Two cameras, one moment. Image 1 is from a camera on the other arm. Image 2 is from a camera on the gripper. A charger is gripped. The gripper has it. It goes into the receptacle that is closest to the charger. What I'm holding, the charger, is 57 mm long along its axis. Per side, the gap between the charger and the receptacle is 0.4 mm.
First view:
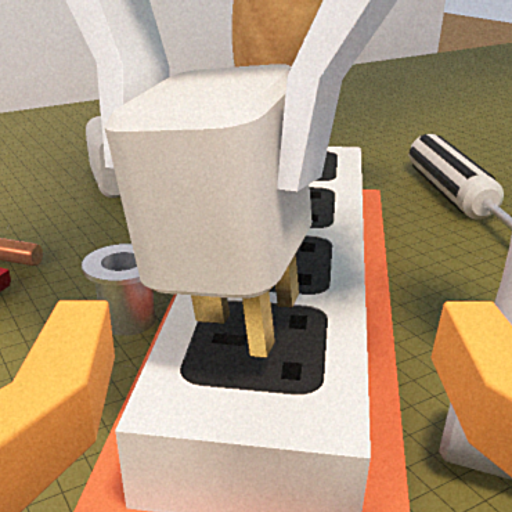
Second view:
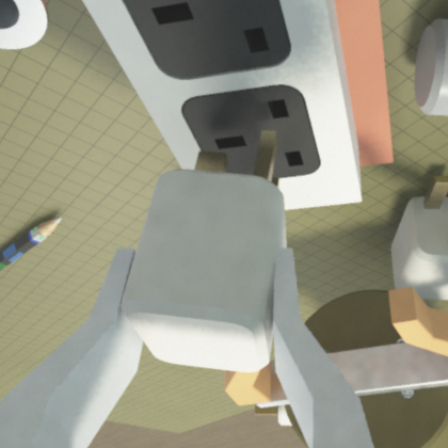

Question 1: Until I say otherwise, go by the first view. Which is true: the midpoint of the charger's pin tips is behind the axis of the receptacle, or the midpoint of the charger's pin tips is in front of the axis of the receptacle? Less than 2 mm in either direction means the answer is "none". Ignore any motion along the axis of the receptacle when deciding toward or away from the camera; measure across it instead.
none
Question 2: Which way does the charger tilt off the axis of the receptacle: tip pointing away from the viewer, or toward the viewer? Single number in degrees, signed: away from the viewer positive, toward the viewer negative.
-0.3
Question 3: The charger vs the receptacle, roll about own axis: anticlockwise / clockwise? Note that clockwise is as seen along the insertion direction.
clockwise
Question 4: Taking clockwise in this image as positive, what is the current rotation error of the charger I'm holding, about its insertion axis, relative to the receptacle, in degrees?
+11.0°
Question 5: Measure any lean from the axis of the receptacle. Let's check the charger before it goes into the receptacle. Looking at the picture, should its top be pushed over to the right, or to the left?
Right
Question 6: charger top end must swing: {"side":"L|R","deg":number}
{"side":"R","deg":7.1}
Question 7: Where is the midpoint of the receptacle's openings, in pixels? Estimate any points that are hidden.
(258,342)
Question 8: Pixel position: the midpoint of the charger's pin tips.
(240,321)
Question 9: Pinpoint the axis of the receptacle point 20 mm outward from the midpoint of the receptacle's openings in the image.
(259,273)
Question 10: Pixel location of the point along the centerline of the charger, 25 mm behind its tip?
(227,231)
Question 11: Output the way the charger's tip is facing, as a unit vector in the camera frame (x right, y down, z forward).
[0.13, 0.83, 0.54]
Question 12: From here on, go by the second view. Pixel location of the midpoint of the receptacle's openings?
(255,139)
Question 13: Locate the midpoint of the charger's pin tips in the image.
(239,157)
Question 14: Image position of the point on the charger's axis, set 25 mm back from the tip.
(223,231)
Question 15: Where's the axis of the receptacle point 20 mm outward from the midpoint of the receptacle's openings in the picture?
(252,195)
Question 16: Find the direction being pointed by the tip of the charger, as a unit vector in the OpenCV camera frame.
[0.12, -0.86, 0.49]
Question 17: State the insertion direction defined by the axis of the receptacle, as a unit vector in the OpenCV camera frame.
[0.00, -0.85, 0.52]
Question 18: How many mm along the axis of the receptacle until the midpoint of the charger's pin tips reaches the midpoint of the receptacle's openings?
6 mm
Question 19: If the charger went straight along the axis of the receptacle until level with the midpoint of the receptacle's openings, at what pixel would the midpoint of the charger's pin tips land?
(240,141)
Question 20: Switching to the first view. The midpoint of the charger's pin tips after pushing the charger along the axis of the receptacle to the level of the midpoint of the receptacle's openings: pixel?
(240,341)
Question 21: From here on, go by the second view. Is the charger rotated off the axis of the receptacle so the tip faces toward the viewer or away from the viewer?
toward
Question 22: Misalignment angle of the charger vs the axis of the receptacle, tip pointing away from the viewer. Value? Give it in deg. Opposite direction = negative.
-2.7
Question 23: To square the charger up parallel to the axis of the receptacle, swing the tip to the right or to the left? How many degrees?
6.5° left
